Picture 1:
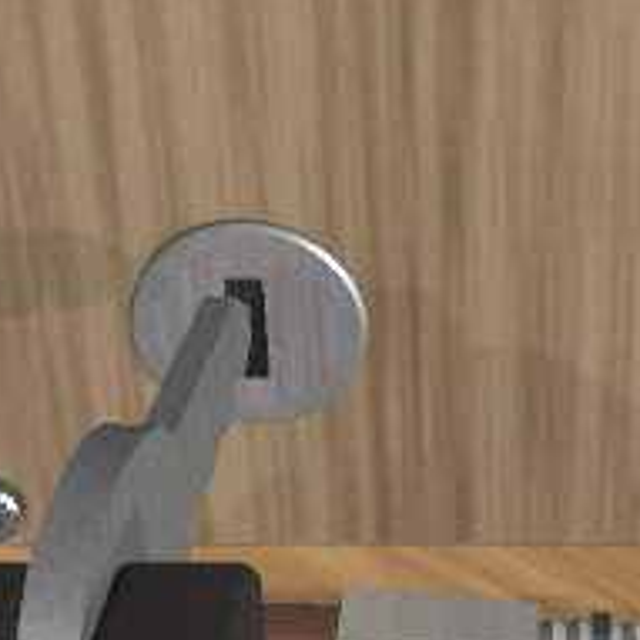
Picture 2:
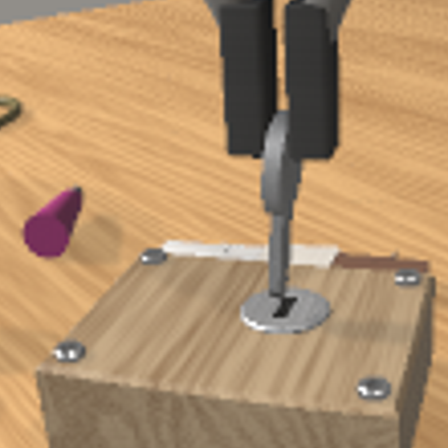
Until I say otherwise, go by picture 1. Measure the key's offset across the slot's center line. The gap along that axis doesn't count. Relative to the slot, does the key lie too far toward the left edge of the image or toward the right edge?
It lies too far toward the left edge.
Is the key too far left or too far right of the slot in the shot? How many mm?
Left, 1.1 mm
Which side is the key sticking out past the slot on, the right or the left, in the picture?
left
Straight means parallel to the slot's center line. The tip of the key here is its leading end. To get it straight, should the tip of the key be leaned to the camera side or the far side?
Lean it 1.8° to the far side.
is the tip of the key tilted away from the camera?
no
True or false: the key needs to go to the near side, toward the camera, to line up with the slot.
False
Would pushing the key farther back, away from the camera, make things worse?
No
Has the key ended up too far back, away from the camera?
No
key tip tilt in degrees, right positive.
3.8
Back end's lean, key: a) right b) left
b
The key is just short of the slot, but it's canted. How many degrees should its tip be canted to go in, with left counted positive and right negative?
+3.8°
